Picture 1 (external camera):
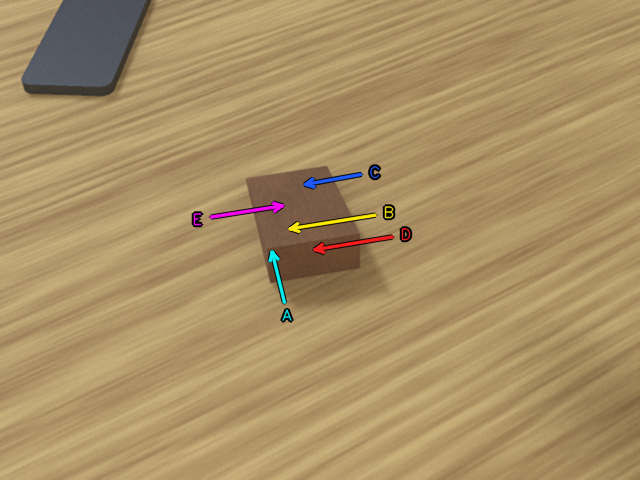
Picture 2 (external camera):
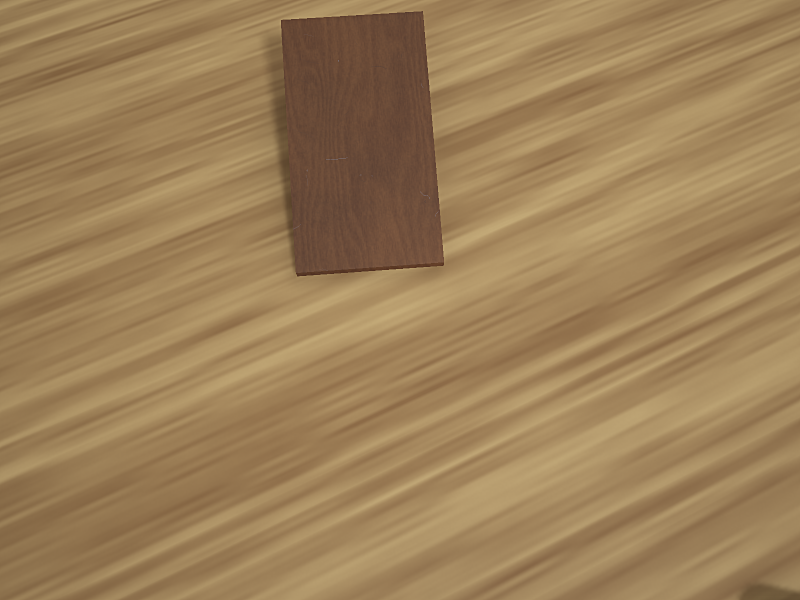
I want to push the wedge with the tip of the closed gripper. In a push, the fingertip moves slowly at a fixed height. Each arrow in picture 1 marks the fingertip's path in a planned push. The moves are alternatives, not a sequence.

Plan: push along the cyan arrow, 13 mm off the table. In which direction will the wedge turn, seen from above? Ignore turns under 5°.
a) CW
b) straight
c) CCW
a

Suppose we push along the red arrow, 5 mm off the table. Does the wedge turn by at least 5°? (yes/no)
yes

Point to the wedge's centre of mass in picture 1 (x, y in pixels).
[303, 224]
